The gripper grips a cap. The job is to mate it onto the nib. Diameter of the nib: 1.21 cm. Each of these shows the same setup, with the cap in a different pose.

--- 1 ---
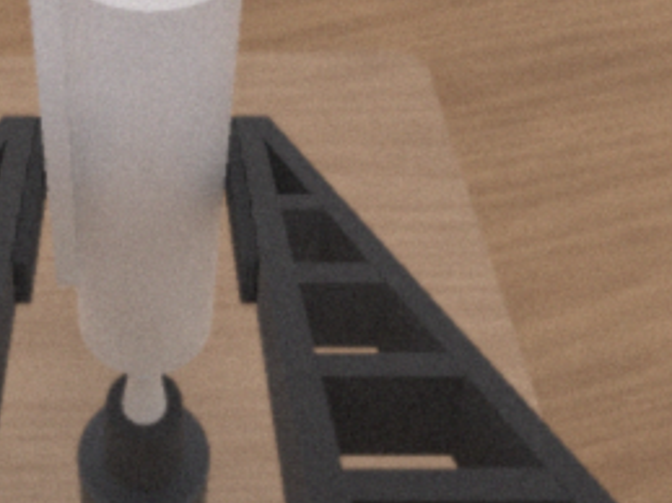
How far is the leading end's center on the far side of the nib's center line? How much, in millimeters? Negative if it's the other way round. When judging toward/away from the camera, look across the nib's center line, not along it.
0.0
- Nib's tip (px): [144, 366]

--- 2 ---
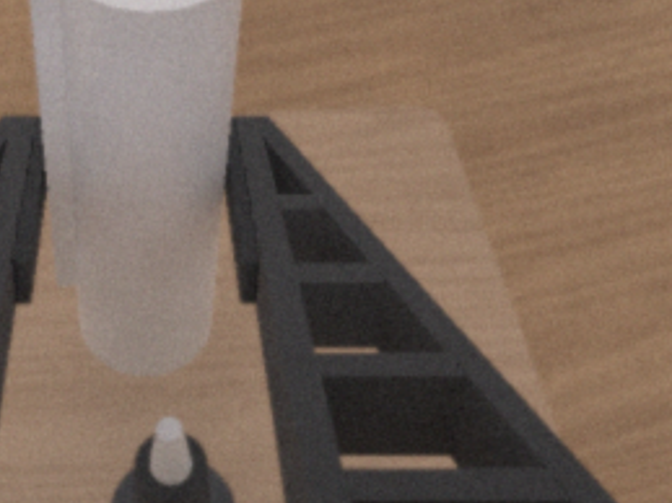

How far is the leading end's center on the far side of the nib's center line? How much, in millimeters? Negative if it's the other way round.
0.9
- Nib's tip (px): [169, 429]

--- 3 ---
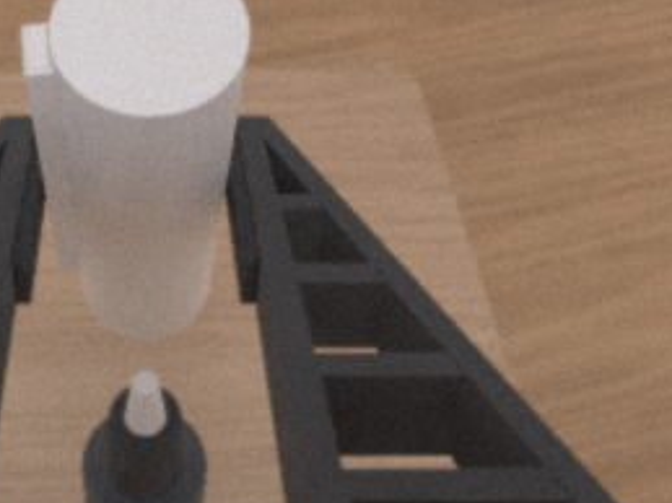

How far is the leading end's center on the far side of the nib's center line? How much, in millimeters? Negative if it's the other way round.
2.9
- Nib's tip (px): [145, 382]

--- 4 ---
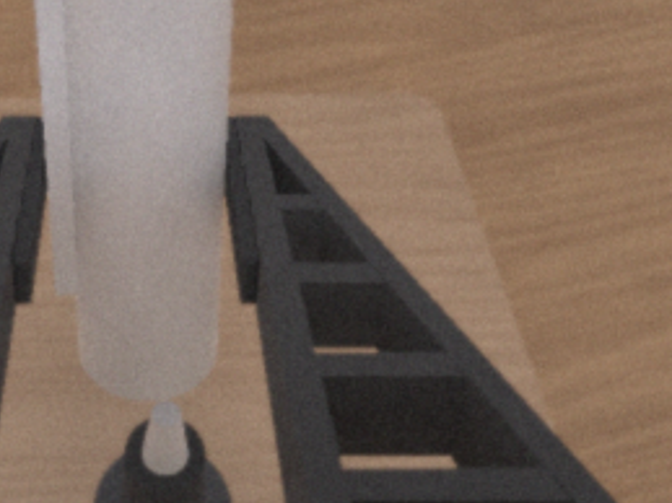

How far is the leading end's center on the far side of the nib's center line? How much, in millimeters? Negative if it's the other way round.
1.2
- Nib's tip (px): [166, 413]

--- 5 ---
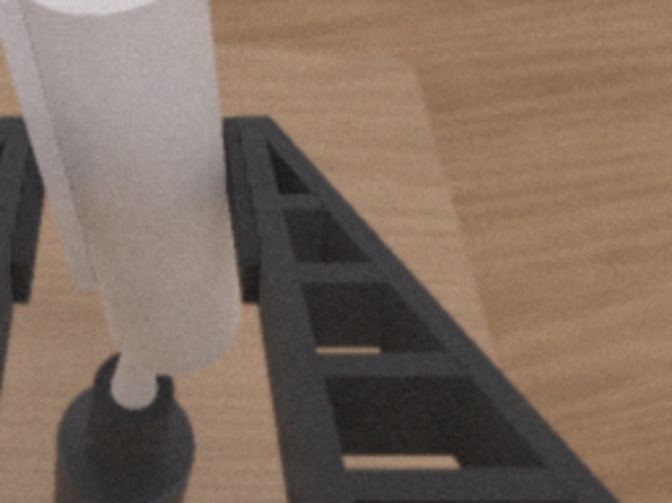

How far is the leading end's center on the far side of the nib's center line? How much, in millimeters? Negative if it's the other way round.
2.5
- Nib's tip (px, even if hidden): [139, 347]

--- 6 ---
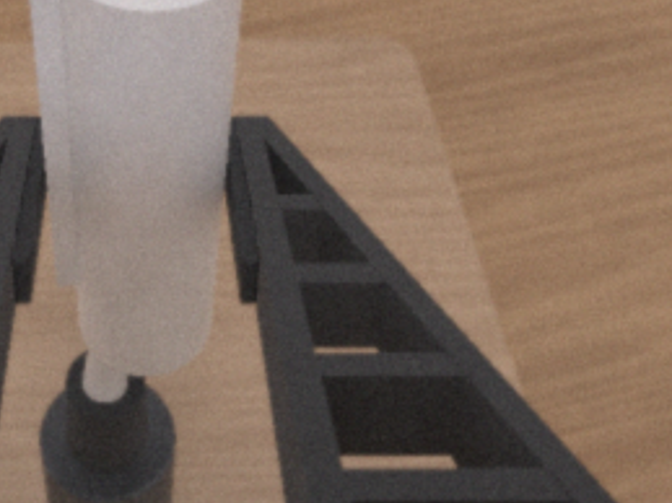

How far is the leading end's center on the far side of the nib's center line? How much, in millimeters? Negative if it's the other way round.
-0.3
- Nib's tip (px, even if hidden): [103, 342]
